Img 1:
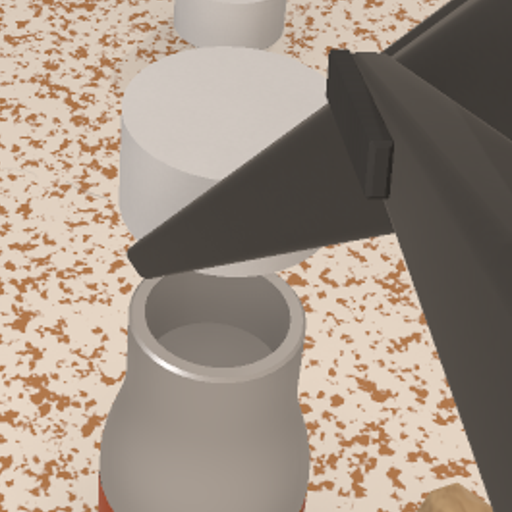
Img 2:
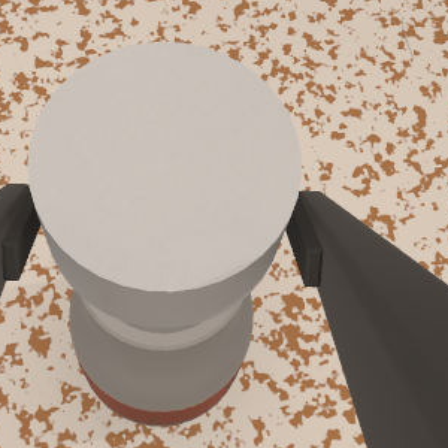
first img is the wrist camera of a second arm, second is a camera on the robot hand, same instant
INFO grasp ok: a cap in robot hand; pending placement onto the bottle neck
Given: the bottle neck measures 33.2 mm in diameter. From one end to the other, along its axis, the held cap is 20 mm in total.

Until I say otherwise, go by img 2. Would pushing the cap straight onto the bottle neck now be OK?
Yes. It's lined up and straight, so push it straight on.
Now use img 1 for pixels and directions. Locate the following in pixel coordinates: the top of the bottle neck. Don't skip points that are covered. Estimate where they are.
(217, 312)
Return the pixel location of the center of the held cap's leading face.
(227, 202)
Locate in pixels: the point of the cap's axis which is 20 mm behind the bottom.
(235, 110)
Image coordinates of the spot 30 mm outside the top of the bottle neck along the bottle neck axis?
(228, 188)
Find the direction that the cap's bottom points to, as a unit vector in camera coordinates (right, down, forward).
[-0.04, 0.83, 0.55]
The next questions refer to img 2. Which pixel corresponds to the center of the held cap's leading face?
(164, 211)
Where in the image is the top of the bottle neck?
(162, 262)
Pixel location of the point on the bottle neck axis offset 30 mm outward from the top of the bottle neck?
(164, 204)
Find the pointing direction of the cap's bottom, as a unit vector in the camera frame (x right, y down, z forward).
[-0.03, 0.39, 0.92]
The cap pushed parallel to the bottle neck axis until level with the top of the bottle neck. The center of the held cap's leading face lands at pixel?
(162, 262)
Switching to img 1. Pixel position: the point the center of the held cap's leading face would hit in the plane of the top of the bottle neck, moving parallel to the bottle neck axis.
(217, 312)
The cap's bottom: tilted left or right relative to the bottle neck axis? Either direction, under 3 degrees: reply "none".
none
